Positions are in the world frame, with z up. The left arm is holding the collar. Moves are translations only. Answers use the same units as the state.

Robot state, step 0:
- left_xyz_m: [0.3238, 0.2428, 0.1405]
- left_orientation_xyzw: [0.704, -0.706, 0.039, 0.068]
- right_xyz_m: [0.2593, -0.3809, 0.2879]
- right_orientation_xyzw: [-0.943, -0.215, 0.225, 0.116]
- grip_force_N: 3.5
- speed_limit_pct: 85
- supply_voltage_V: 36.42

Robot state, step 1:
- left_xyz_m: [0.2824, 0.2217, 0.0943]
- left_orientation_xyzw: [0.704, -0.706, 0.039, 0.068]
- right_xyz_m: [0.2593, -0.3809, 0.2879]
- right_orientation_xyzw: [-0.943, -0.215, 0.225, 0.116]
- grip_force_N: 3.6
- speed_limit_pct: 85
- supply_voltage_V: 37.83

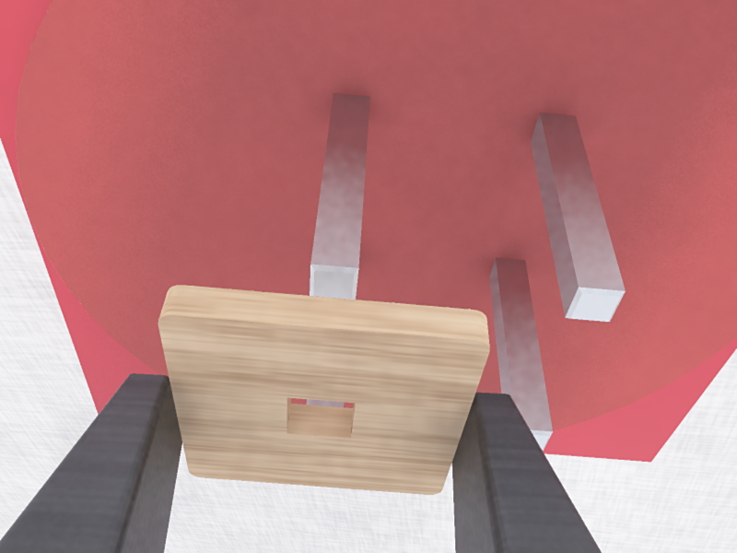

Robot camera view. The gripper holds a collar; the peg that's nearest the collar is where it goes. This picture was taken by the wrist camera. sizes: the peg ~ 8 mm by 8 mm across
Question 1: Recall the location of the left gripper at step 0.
[0.3238, 0.2428, 0.1405]
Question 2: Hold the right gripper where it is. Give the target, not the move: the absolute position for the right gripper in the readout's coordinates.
[0.2593, -0.3809, 0.2879]
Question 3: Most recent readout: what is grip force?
3.6 N
